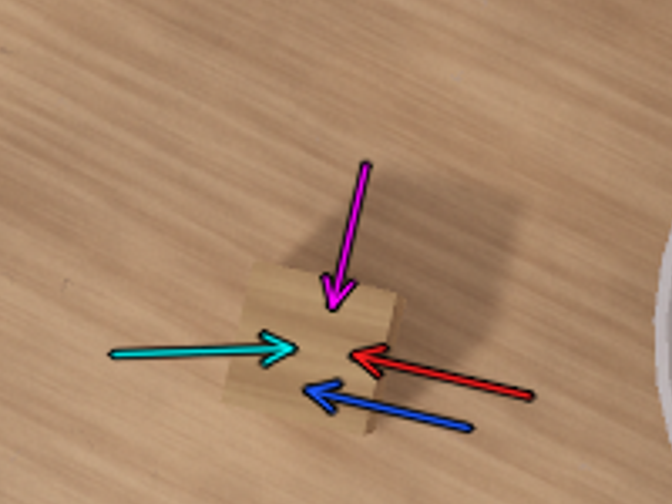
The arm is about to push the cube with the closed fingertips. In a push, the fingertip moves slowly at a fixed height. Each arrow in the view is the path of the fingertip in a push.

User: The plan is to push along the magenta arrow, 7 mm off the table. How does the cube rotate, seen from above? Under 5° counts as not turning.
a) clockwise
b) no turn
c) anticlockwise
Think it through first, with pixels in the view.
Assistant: The push goes from (366, 165) to (332, 306).
In the view, it goes mostly down.
The center of mass is at (316, 348). Projected to the push's height, it's at (321, 349).
The push's line passes through the center of mass.
Pushing down, through the center of mass, slides it with almost no turn.
Answer: b
